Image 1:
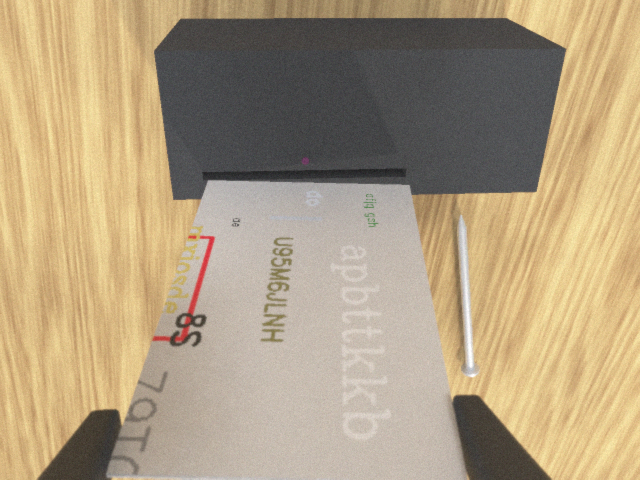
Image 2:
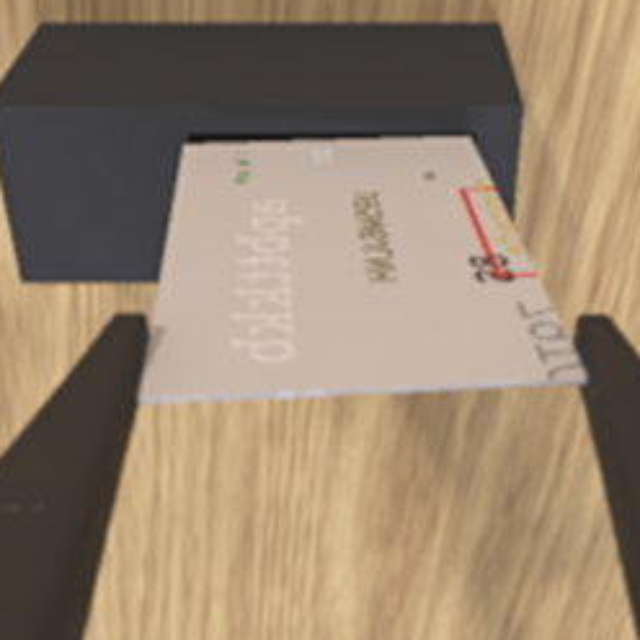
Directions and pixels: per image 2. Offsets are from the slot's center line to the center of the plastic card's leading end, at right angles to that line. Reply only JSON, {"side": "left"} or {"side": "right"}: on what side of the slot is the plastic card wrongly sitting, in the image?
{"side": "left"}

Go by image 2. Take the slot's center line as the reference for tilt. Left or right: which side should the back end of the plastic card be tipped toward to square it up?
Left

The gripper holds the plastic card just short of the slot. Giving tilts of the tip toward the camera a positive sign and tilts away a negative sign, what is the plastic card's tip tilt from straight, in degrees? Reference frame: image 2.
-6°

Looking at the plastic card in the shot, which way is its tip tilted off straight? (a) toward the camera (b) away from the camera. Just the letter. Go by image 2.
b

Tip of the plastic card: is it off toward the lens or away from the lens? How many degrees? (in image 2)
Away from the lens, 6°

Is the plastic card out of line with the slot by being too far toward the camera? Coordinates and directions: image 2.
Yes
